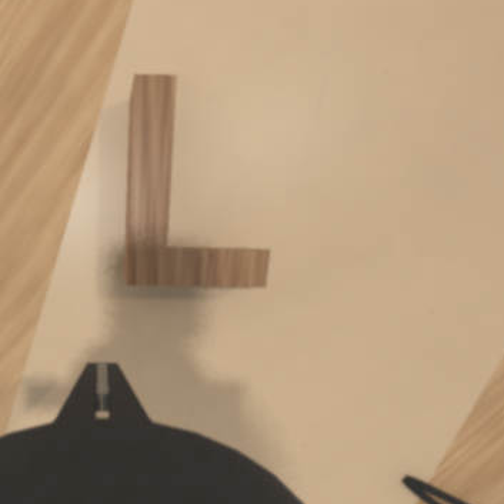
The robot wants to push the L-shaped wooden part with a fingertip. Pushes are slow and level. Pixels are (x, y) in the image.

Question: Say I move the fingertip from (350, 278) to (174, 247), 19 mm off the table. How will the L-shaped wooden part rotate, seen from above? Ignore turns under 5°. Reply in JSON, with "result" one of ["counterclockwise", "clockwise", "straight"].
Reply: {"result": "clockwise"}
